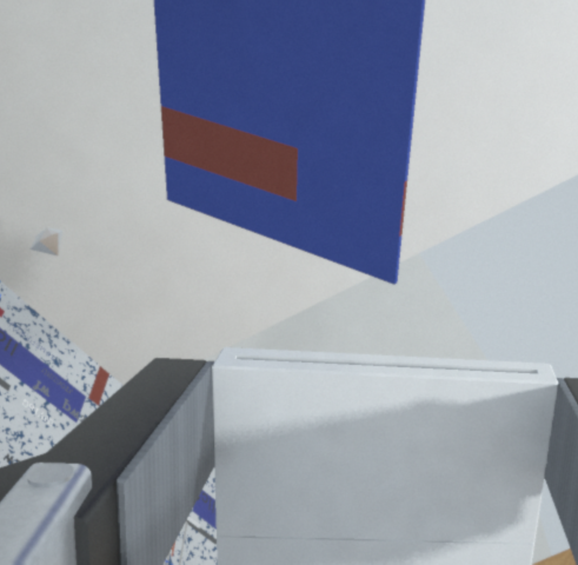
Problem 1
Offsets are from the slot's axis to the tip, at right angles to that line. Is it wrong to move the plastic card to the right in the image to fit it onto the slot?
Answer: No
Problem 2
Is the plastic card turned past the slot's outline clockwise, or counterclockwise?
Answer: clockwise
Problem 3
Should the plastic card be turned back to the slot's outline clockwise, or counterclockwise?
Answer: counterclockwise
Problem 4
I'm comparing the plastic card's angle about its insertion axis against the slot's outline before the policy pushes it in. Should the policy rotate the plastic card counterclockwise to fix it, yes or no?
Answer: Yes.
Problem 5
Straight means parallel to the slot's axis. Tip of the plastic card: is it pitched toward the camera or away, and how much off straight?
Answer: Away, 8.7°
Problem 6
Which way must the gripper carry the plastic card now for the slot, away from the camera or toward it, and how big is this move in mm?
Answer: Toward the camera, 15.5 mm.
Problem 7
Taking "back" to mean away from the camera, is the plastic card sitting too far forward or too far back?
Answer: too far back
